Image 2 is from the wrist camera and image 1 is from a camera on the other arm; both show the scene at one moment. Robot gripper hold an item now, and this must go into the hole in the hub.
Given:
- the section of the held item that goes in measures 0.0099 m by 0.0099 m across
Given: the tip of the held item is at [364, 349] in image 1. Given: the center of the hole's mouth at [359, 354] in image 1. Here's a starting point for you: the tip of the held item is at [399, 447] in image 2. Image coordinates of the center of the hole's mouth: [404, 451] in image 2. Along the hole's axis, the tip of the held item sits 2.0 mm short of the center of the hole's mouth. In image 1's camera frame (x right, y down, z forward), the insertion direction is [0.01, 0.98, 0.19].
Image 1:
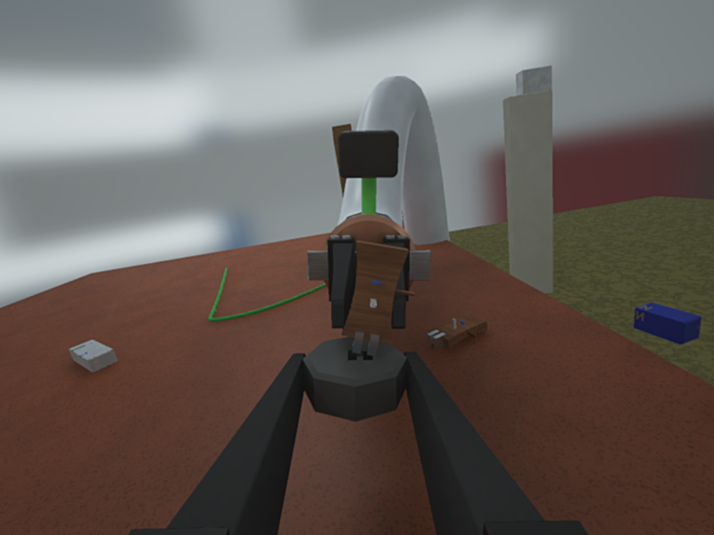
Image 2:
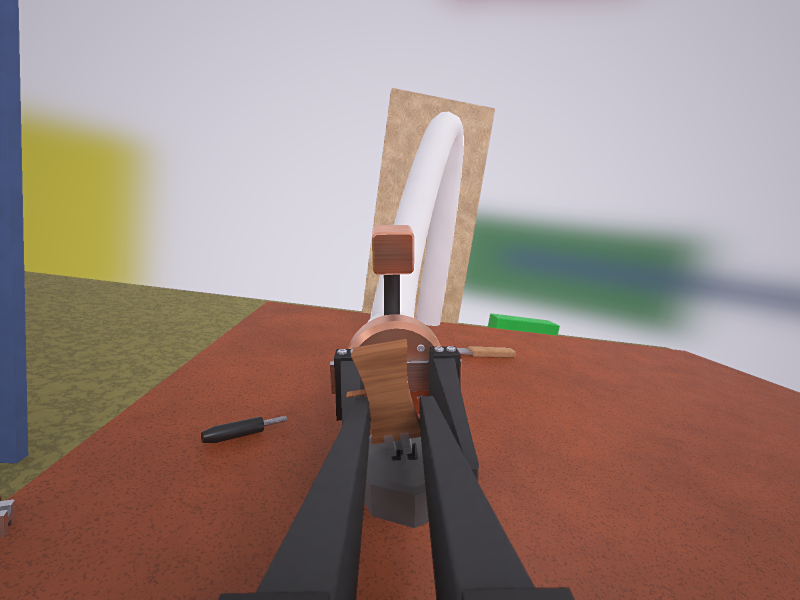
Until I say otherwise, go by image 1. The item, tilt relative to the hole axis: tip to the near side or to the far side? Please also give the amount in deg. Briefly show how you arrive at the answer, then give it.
If it were straight, the item would be seen about 65° from end-on
It's seen about 67° from end-on
Its rear end leans 67 - 65 = 2° to the far side, so its tip points to the near side
=> 2° to the near side
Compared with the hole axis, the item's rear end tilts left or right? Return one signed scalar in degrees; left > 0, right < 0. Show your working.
Tip at [364, 349]
30 mm back along its center line: [375, 281]
If it were straight, that would be at [363, 281]
The difference has a component of 12.4 px right
At about 2.45 px/mm, that's 12.4 / 2.45 = 5.1 mm
Its rear end leans asin(5.1 / 30) = 10° that way, so its tip points left
=> -10
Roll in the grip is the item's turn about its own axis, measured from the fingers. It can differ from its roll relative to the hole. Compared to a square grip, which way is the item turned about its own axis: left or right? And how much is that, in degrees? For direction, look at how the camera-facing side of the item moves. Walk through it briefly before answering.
Across its tip, its midline runs from [353, 347] to [374, 351]
Square in the fingers, that would run from [353, 347] to [374, 351]
So it's rolled about 0°
=> 0°
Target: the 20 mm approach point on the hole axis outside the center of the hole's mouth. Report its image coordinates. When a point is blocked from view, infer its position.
[359, 309]
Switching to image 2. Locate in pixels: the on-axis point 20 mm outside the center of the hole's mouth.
[404, 407]
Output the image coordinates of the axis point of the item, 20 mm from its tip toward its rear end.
[391, 405]
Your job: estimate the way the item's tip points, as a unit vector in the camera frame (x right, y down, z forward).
[0.17, 0.95, 0.28]
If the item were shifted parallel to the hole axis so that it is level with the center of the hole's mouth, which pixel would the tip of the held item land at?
[399, 451]
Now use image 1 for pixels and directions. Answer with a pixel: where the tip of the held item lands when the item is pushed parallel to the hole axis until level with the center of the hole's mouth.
[364, 354]
